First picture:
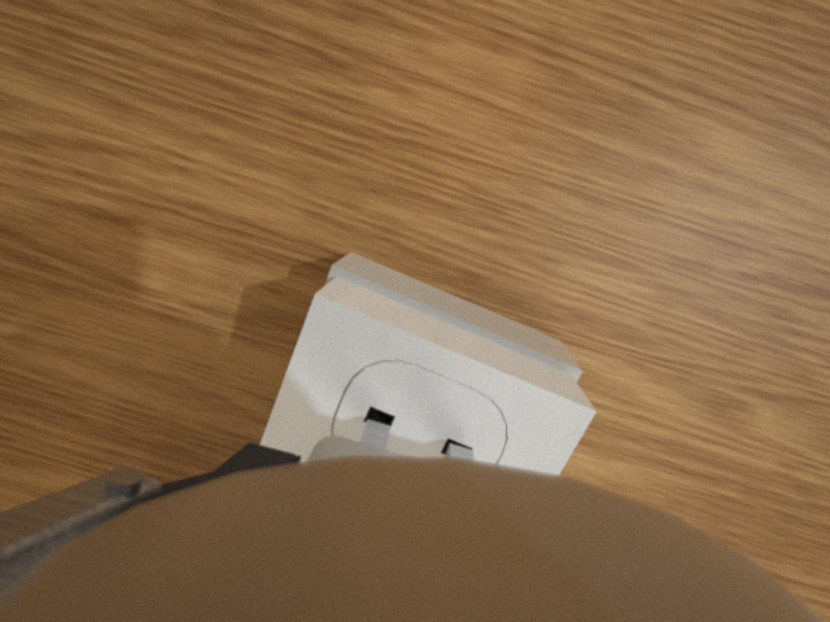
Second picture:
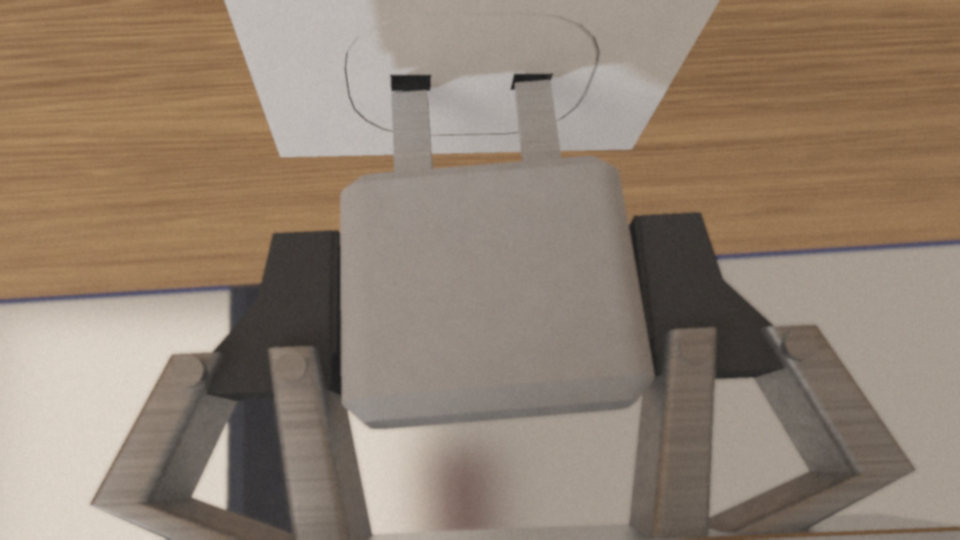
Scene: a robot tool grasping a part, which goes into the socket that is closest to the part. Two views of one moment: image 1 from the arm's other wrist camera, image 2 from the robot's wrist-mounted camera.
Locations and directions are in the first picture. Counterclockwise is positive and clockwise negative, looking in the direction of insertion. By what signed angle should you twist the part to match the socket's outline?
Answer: -7°

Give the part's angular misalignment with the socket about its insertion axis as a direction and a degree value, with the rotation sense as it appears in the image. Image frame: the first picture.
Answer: anticlockwise 7 deg

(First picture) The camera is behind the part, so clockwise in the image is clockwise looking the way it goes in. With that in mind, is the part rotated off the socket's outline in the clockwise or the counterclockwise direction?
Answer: It's rotated off in the counterclockwise direction.
